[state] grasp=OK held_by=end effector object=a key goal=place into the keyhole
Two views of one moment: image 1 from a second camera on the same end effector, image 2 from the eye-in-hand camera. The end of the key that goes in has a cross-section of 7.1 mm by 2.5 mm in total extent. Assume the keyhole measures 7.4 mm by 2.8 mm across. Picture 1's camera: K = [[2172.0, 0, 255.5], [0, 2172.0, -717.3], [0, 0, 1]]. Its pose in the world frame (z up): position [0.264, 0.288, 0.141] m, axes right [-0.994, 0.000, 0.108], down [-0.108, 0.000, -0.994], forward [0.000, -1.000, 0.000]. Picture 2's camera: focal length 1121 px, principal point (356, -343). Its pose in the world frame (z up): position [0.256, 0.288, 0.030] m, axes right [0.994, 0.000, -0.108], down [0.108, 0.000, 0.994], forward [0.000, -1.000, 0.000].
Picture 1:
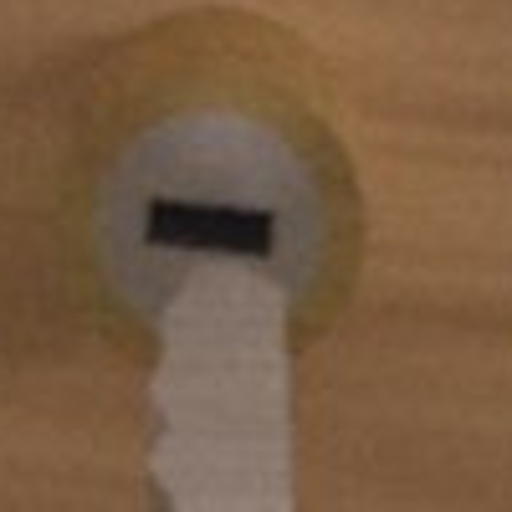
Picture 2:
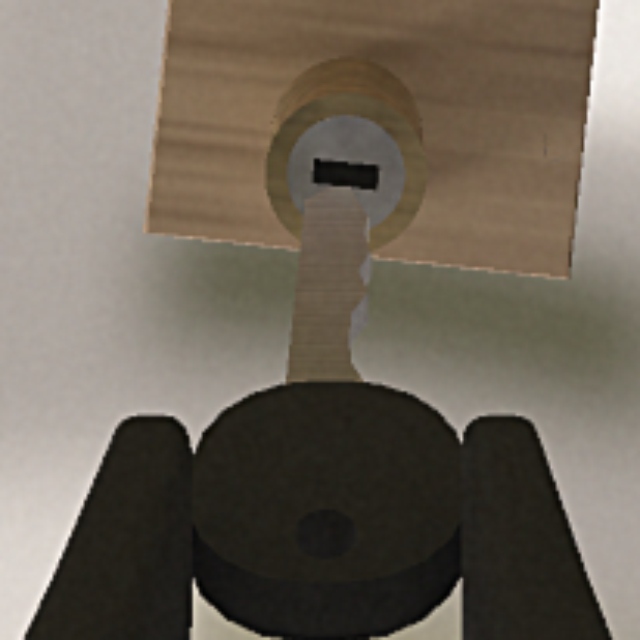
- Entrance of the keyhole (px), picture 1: (209, 227)
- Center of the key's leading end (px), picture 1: (216, 286)
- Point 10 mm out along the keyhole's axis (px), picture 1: (205, 310)
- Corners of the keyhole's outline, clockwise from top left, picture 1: (148, 196), (276, 210), (271, 258), (143, 244)
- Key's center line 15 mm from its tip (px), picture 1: (212, 435)
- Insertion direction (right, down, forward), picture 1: [0.00, 0.00, 1.00]
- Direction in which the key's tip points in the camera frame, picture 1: [0.00, -0.01, 1.00]
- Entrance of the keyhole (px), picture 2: (345, 174)
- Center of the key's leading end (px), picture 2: (340, 198)
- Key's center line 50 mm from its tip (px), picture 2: (324, 590)
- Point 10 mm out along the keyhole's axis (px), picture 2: (345, 219)
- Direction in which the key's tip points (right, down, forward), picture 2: [0.00, 0.01, 1.00]
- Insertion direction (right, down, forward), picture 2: [0.00, 0.00, 1.00]
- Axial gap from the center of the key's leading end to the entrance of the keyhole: 6.4 mm
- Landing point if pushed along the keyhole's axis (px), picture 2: (341, 170)
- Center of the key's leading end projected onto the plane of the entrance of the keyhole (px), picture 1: (218, 234)
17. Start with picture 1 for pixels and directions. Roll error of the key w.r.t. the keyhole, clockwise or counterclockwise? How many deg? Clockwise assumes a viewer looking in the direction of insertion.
Counterclockwise, 6°
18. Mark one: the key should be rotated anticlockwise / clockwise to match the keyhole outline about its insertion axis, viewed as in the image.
clockwise
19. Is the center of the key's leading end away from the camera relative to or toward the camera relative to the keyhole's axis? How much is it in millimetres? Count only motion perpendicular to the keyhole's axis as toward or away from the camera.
Away, 0.4 mm
